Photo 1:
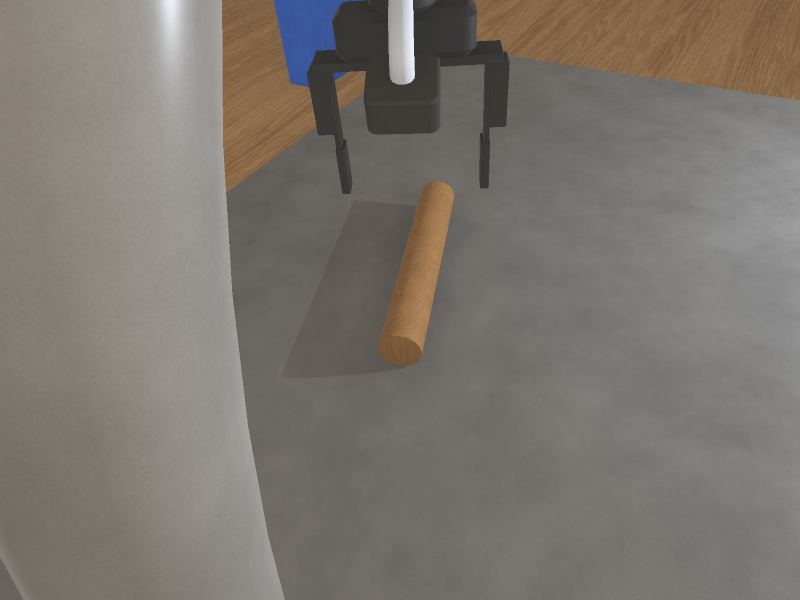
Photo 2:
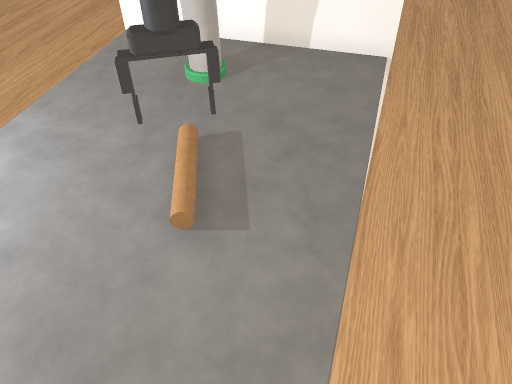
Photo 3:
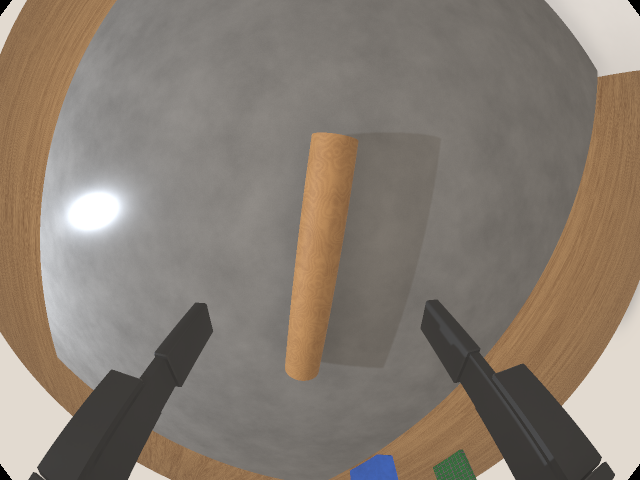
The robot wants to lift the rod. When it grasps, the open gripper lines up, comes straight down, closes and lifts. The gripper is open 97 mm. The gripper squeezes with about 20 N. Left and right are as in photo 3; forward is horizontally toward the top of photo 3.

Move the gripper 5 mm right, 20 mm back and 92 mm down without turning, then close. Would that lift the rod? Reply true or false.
true

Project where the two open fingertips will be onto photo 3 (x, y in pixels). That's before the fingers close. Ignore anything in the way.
(262, 277) and (380, 275)

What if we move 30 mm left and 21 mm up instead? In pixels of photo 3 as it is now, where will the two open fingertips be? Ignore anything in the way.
(136, 335) and (368, 351)

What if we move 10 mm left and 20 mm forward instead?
(182, 277) and (409, 276)
